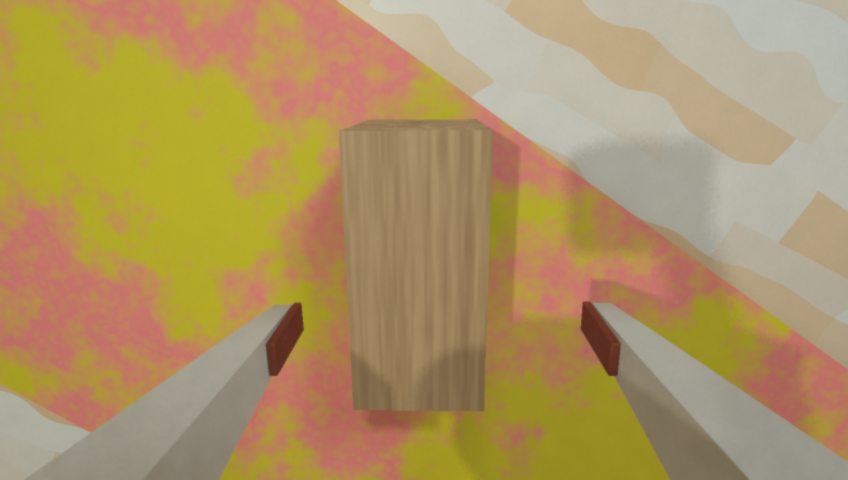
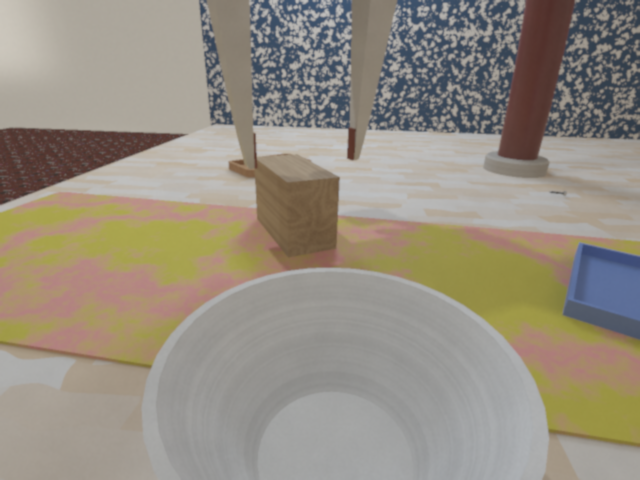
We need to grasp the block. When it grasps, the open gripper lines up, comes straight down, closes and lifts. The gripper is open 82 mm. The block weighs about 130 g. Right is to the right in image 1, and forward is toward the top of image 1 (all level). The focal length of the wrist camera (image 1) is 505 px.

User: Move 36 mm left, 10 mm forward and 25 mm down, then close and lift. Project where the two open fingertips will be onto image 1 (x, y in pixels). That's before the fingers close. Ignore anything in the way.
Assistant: [214, 256] and [454, 254]

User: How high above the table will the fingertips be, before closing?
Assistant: 39 mm

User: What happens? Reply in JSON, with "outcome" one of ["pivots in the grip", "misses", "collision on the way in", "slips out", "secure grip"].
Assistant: {"outcome": "collision on the way in"}

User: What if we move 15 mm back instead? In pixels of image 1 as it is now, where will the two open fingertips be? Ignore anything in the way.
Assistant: [306, 361] and [576, 361]

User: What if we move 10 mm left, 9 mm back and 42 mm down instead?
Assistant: [306, 291] and [522, 290]

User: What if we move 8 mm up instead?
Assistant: [295, 328] and [588, 327]

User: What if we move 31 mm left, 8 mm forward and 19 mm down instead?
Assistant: [224, 269] and [471, 267]

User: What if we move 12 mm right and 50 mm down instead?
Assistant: [366, 262] and [577, 261]

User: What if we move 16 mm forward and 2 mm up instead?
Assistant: [297, 268] and [587, 267]

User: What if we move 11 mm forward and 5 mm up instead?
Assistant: [296, 288] and [588, 287]
